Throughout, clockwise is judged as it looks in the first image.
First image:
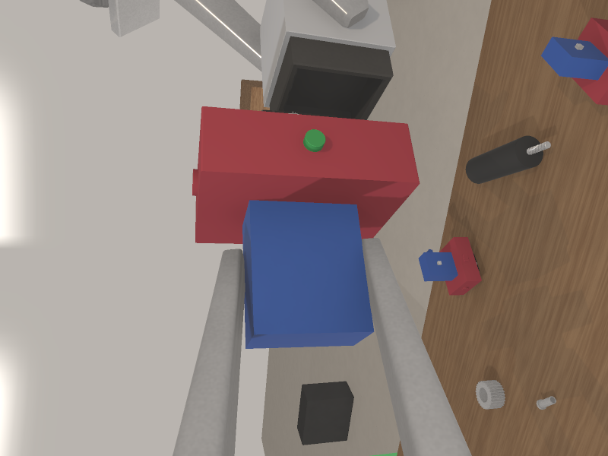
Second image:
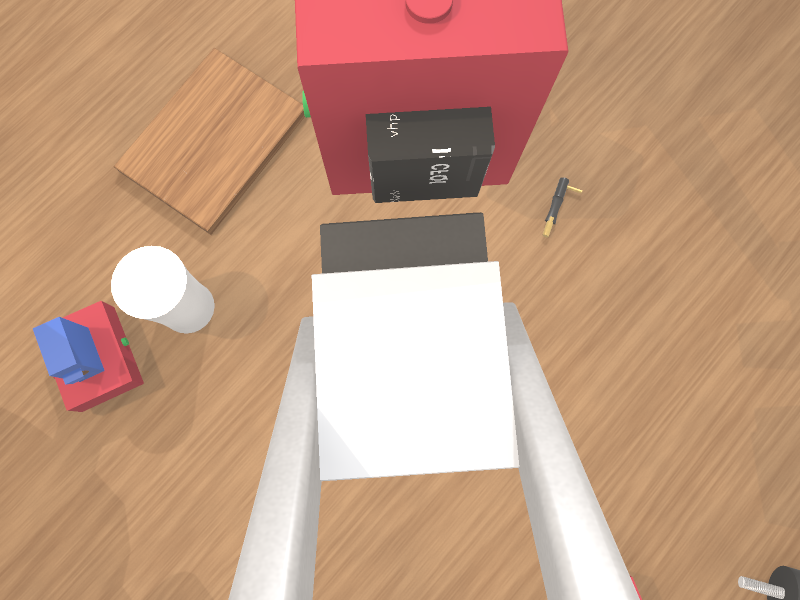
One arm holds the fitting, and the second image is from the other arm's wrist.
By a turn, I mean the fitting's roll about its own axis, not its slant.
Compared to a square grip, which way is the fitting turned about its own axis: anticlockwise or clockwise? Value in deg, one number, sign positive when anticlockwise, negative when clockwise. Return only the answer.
-14.6
